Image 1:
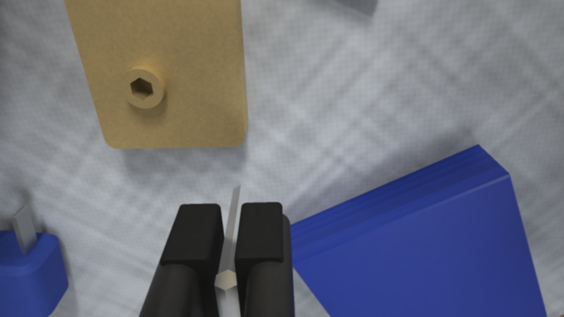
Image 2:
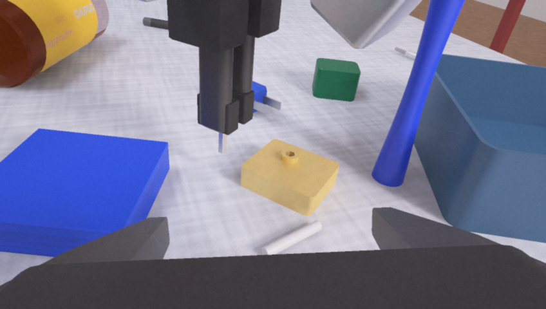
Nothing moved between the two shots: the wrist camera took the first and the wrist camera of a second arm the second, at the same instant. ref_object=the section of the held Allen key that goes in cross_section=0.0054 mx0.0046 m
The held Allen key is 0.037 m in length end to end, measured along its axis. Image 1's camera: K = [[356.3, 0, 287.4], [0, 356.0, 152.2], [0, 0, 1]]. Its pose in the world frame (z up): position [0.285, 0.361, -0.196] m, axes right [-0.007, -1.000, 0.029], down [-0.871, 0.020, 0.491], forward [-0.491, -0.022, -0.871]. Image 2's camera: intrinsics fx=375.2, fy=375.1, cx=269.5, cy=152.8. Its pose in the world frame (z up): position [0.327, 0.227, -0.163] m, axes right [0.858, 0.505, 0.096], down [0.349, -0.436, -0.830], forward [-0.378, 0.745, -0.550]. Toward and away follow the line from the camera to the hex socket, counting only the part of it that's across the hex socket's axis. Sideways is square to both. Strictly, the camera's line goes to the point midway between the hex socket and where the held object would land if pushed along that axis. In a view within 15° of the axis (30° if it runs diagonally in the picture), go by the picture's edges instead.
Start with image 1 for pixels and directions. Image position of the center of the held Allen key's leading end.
[241, 191]

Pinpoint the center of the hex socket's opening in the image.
[141, 89]

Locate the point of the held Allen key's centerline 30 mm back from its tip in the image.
[230, 271]

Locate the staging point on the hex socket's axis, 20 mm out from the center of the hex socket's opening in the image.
[109, 122]

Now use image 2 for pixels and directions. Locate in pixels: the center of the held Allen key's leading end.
[222, 151]

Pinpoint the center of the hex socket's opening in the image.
[290, 153]

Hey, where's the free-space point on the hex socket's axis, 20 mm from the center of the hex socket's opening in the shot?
[294, 123]

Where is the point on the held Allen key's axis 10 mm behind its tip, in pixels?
[223, 136]

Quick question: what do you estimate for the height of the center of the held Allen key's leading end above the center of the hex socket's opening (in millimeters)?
0 mm

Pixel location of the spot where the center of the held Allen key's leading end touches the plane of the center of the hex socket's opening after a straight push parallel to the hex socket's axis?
[222, 151]

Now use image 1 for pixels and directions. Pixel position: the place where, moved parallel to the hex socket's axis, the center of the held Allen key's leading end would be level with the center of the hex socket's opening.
[241, 191]

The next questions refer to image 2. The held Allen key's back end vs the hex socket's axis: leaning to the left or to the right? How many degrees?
0°

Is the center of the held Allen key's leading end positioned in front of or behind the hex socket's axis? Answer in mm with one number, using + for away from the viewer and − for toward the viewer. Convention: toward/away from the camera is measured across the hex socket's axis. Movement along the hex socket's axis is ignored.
-4

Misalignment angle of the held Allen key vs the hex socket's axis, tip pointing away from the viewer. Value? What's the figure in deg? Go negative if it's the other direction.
0

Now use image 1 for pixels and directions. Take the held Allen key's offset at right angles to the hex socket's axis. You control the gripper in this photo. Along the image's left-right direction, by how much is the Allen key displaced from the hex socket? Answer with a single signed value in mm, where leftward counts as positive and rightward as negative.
-34 mm

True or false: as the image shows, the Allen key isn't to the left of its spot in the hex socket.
True
